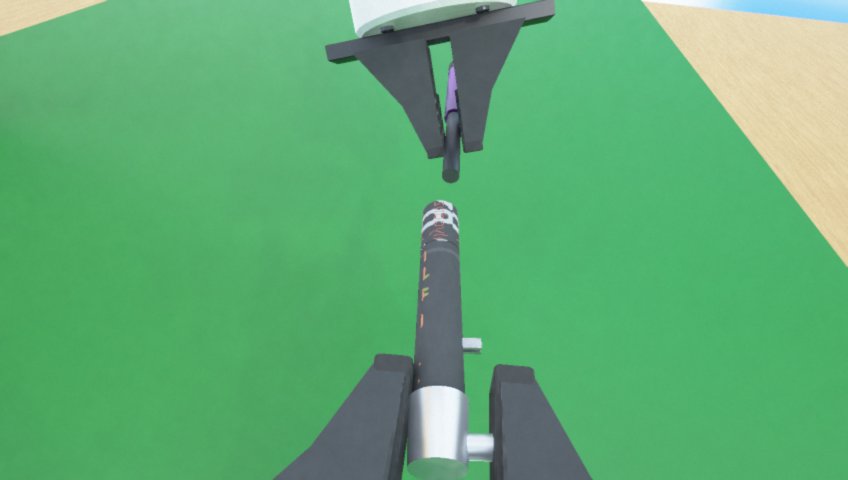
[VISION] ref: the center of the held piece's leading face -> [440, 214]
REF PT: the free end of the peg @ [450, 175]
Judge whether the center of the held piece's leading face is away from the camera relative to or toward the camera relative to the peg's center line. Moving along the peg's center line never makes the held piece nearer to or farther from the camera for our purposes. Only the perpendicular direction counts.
toward
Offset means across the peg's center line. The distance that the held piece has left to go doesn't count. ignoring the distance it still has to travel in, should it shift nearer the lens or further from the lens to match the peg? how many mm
further from the lens, 1 mm
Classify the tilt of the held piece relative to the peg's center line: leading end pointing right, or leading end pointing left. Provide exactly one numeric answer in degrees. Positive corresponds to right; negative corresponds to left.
-2
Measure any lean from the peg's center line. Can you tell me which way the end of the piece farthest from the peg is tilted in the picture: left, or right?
Right
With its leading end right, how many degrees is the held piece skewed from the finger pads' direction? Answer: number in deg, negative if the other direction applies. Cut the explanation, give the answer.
-4
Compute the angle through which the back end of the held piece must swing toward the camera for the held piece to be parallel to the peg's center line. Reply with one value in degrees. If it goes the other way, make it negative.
0
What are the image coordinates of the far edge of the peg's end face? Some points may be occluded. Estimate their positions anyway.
[450, 183]
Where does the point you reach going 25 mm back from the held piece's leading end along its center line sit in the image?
[439, 270]
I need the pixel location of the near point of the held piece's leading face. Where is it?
[441, 199]
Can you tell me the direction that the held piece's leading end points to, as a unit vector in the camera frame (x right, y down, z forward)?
[0.04, -0.66, 0.75]
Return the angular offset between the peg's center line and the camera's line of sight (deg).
32
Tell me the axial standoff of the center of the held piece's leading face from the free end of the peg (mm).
24
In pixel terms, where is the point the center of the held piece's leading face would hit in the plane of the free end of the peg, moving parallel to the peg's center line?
[443, 173]
